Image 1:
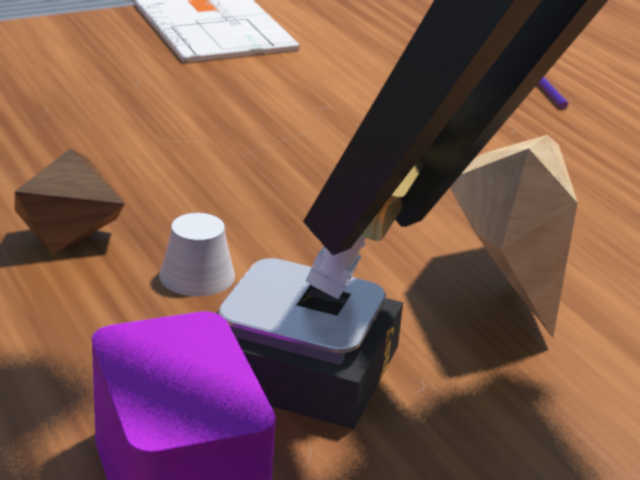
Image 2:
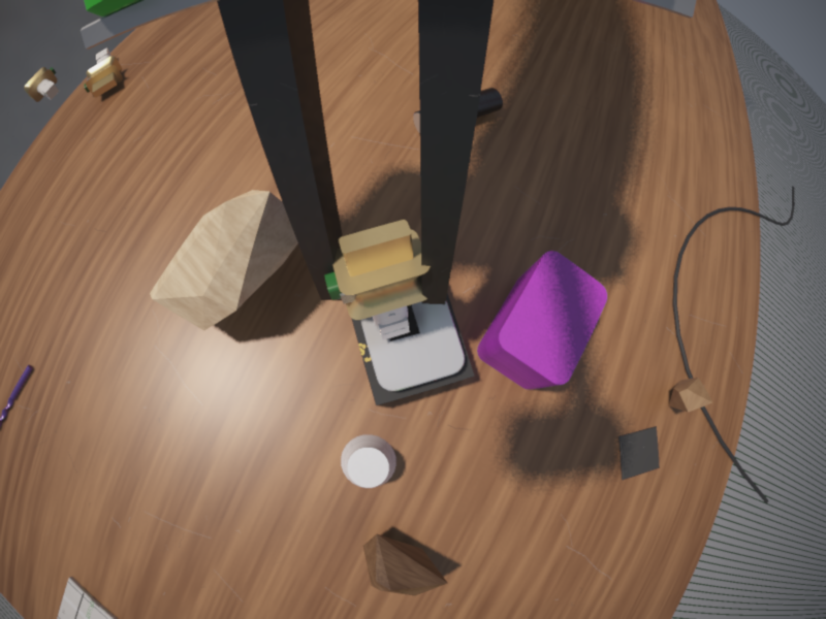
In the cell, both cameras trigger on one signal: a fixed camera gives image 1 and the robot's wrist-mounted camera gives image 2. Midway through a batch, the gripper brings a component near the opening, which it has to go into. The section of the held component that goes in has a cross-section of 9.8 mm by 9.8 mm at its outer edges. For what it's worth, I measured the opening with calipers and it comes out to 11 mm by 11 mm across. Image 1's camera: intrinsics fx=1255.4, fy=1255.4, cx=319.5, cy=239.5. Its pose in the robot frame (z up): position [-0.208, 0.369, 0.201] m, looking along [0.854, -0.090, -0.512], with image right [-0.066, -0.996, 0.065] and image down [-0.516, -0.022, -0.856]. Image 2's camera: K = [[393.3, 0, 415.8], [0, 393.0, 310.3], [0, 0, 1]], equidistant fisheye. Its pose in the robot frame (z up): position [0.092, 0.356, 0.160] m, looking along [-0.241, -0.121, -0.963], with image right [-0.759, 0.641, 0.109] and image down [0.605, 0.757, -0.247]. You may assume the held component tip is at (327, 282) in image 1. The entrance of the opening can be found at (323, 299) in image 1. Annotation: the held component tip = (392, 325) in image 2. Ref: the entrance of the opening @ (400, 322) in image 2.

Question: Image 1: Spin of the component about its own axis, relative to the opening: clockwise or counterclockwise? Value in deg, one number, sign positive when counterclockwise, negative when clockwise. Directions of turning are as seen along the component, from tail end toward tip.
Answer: 1
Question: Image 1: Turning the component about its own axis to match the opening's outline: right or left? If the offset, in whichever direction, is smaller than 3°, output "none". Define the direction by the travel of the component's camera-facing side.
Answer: none
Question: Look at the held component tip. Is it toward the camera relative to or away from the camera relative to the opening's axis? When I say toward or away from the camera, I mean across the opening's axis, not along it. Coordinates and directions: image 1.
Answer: Away
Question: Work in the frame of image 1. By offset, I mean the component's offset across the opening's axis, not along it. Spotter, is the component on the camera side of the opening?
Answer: No
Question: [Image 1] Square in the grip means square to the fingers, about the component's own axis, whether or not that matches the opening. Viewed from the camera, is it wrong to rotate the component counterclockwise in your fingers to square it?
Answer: Yes
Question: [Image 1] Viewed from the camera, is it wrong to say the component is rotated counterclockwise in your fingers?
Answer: No
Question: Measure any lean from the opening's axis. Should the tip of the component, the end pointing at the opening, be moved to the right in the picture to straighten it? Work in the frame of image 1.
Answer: Yes
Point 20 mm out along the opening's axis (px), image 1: (329, 233)
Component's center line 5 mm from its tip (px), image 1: (334, 267)
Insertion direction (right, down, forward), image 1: [-0.06, 0.86, 0.51]
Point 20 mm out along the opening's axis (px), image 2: (405, 309)
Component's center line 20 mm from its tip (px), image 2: (386, 295)
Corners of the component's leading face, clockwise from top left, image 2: (376, 318), (400, 310), (408, 332), (383, 340)
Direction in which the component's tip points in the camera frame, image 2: [0.04, 0.50, 0.87]
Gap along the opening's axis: 3 mm
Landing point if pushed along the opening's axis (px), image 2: (391, 326)
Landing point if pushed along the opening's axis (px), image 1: (326, 292)
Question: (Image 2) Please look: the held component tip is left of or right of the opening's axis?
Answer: Left
